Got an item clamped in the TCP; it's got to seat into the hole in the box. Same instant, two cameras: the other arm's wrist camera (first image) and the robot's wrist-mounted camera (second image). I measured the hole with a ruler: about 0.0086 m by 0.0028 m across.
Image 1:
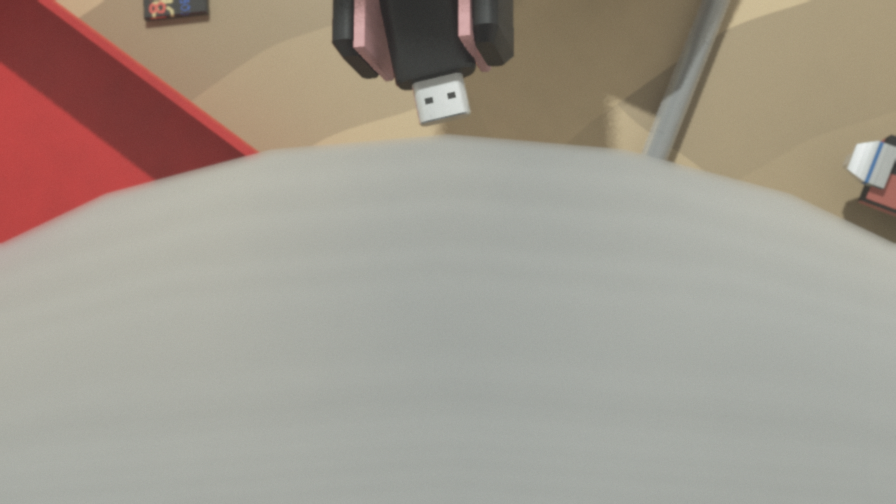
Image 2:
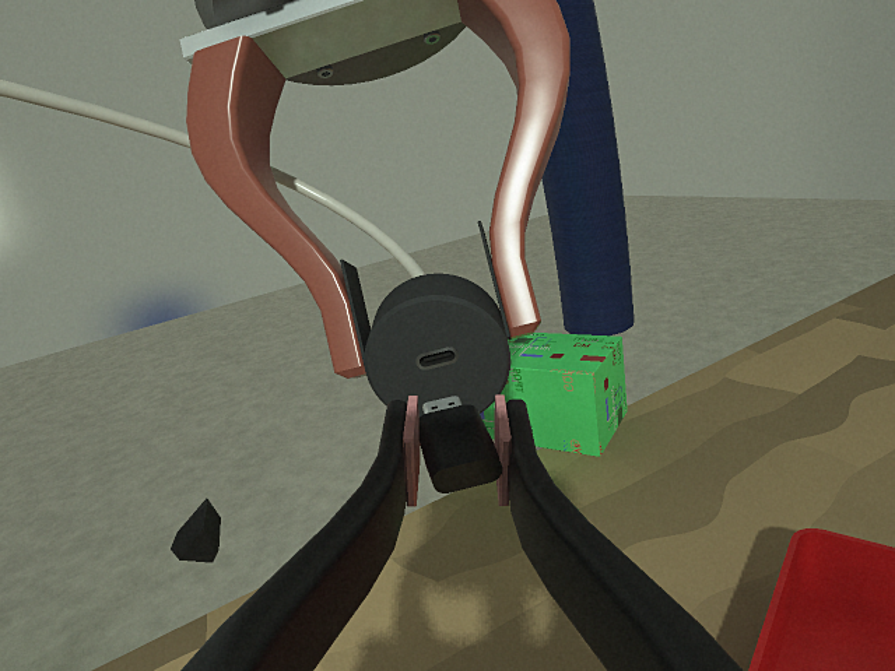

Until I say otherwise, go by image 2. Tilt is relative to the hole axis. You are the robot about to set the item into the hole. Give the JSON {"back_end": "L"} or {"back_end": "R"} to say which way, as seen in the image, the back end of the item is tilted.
{"back_end": "R"}
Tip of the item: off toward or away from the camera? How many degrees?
Away, 4°
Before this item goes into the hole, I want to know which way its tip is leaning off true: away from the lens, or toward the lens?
Away from the lens
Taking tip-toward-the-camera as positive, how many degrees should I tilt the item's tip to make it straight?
4 degrees
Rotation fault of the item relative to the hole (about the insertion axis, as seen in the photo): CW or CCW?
CW
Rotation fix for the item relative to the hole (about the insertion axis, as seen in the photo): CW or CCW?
CCW
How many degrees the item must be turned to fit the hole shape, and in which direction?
7° counterclockwise
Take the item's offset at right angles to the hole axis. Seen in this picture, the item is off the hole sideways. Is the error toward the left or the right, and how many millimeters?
Toward the right, 1.3 mm
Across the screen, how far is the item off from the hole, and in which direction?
1.3 mm to the right
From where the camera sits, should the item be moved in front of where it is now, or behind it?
in front
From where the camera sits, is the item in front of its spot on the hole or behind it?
behind
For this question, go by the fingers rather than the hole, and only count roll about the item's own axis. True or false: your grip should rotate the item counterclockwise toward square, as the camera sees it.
False
